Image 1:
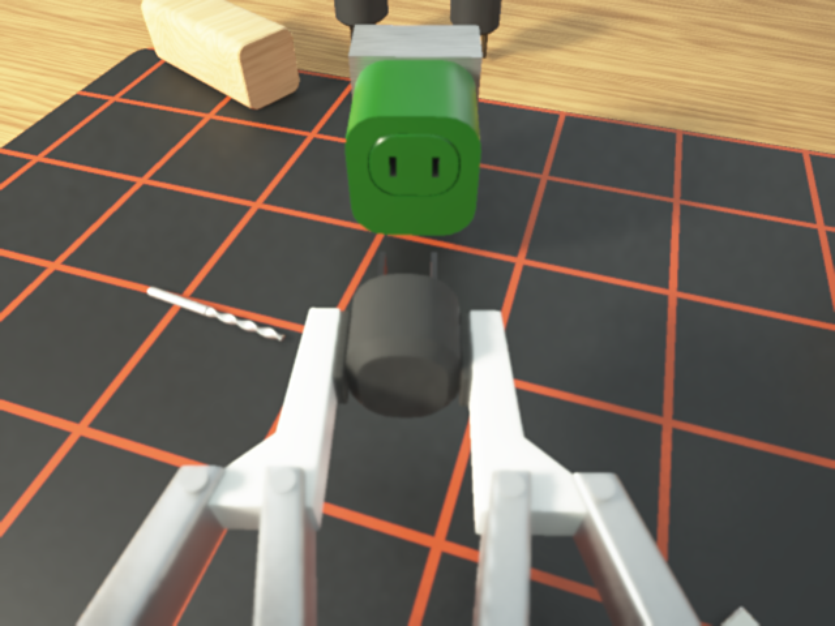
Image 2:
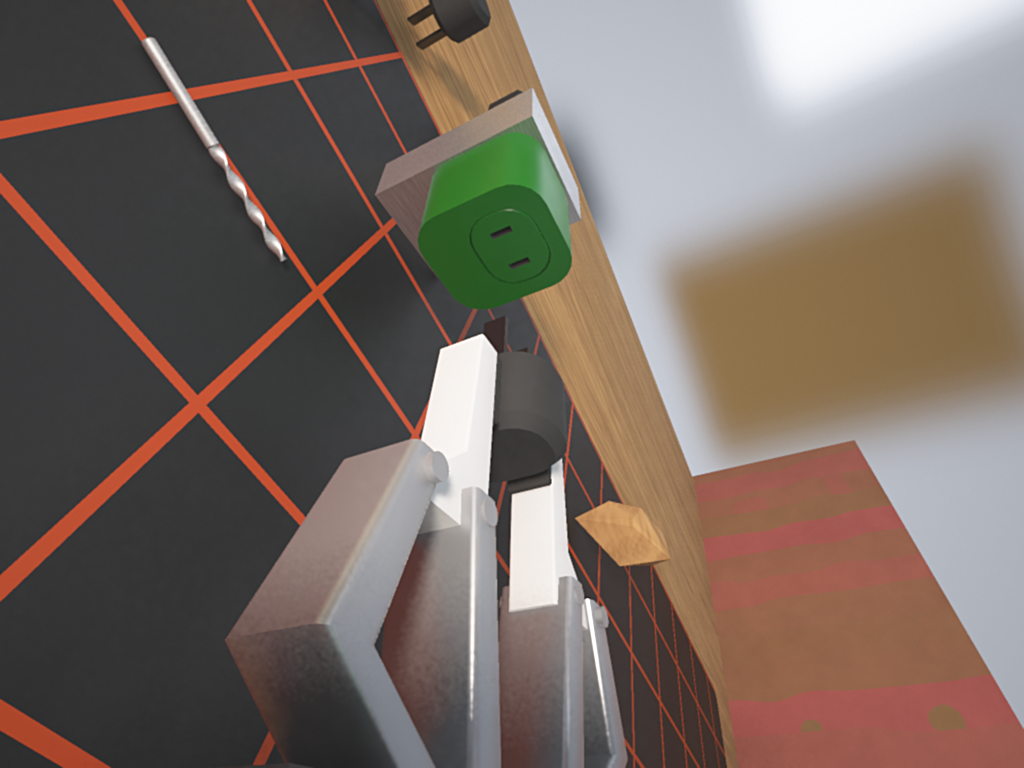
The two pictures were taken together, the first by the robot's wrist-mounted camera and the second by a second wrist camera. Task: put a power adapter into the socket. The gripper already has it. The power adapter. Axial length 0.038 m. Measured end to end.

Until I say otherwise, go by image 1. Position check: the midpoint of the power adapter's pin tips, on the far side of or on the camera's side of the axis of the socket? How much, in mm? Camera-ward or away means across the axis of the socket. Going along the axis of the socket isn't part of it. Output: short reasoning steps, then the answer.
Image 1: tip at [408, 260], socket at [414, 167]
Image 2: tip at [507, 336], socket at [510, 248]
Let g be the gap along the axis, d the offset away from image 1's camera, and s the offset to the right in image 1
s ≈ -0.5 mm
In image 1 it looks 22.8 mm out along the axis: 0.57 g + 0.82 d = 22.8
In image 2 it looks 0.3 mm across the axis (right is positive): -0.89 d + 0.46 s = 0.3
Solving: g = 40.9 mm, d = -0.6 mm
Final answer: 0.6 mm to the camera's side
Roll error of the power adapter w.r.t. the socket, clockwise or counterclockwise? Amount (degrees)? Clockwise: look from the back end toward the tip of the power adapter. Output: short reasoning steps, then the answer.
Across its tip, its midline runs from [380, 260] to [436, 260]
Matched to the socket, that would run from [380, 260] to [436, 260]
So it's rolled about 0°
Final answer: 0°
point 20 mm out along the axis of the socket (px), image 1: [412, 209]
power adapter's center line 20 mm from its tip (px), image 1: [405, 321]
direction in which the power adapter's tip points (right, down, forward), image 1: [0.02, -0.75, 0.66]
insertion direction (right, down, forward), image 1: [0.02, -0.75, 0.66]
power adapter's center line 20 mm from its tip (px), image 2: [505, 393]
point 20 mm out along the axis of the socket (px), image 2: [508, 288]
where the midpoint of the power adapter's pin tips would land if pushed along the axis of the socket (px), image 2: [511, 246]
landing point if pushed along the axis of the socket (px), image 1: [412, 165]
